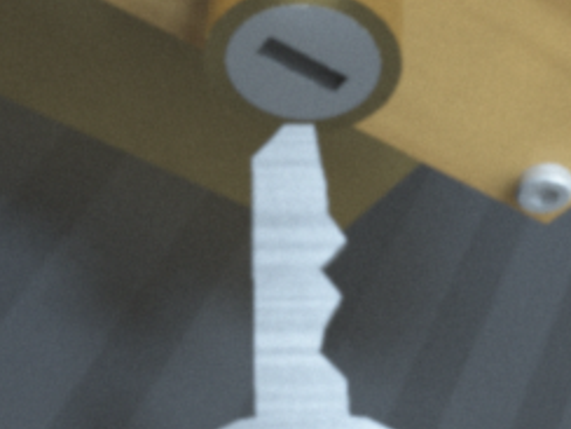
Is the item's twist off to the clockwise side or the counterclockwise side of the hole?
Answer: counterclockwise

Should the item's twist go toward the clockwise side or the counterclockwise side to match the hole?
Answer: clockwise

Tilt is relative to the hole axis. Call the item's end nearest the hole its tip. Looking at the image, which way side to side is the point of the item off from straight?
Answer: Left

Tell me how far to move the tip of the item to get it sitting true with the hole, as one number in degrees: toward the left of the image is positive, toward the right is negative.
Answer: -4°

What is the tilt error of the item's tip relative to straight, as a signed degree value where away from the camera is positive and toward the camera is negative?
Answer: -20°
